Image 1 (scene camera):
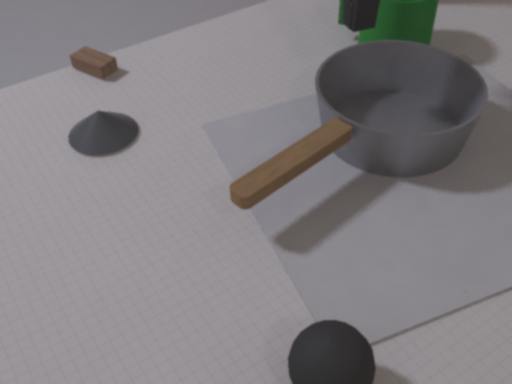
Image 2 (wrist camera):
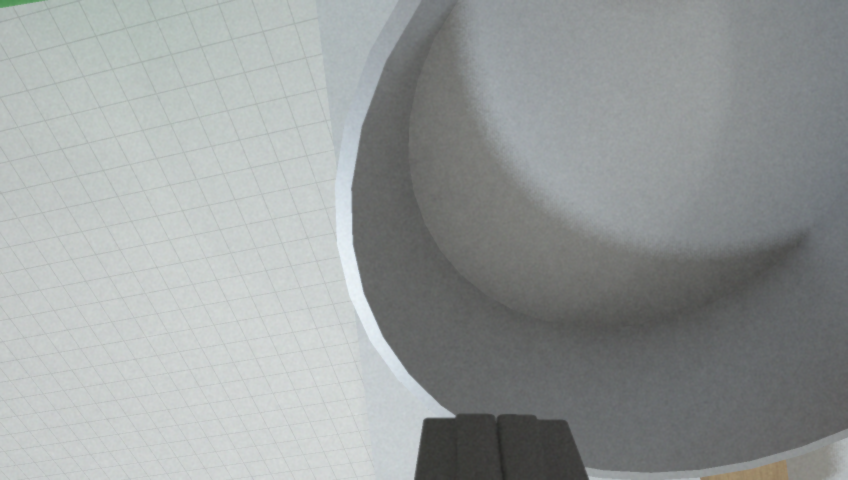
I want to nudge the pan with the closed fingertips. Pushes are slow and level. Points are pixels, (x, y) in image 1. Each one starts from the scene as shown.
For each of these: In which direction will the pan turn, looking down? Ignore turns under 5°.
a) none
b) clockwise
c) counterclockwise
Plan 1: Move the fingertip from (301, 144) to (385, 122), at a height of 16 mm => a
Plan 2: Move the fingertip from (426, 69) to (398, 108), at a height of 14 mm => a
